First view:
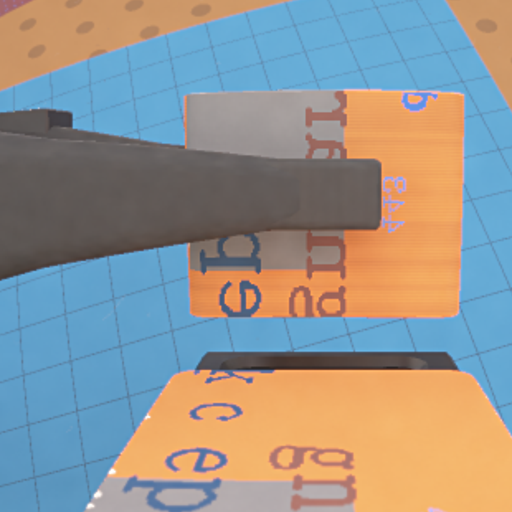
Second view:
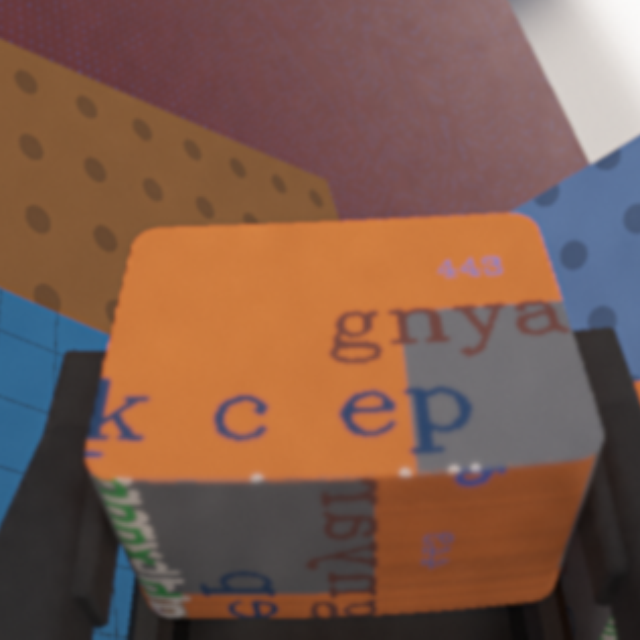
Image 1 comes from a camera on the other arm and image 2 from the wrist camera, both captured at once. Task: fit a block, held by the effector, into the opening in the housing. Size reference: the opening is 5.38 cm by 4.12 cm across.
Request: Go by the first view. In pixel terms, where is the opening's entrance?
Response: (324, 399)

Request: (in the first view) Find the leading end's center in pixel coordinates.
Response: (324, 284)

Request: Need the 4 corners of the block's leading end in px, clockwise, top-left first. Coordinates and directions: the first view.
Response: (233, 262), (417, 262), (462, 318), (186, 318)

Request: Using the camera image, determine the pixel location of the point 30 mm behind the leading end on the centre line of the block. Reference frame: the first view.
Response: (324, 114)

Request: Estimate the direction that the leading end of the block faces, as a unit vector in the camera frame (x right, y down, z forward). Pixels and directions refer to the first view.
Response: [0.00, 0.96, 0.27]

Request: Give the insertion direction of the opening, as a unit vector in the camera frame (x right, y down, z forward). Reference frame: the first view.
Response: [0.00, 0.96, 0.27]

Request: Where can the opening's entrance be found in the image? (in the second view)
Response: (345, 563)

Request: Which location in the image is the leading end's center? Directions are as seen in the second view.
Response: (346, 488)

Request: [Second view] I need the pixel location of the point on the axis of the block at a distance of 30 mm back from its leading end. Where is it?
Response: (339, 342)

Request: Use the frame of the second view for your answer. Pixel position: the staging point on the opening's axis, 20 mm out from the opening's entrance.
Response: (342, 497)

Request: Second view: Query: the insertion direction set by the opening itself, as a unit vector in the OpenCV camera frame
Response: [0.03, 0.84, 0.54]

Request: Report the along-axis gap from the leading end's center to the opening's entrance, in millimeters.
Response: 21.9 mm

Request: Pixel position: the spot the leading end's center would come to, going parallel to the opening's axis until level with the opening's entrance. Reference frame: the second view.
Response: (349, 562)

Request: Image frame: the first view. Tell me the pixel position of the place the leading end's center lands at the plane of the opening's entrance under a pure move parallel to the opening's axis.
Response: (324, 400)

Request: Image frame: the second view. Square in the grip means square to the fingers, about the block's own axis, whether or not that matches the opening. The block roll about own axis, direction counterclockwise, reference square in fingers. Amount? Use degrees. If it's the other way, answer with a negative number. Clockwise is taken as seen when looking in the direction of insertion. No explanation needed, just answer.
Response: 0

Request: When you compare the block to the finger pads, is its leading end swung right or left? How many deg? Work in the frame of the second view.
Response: 0°
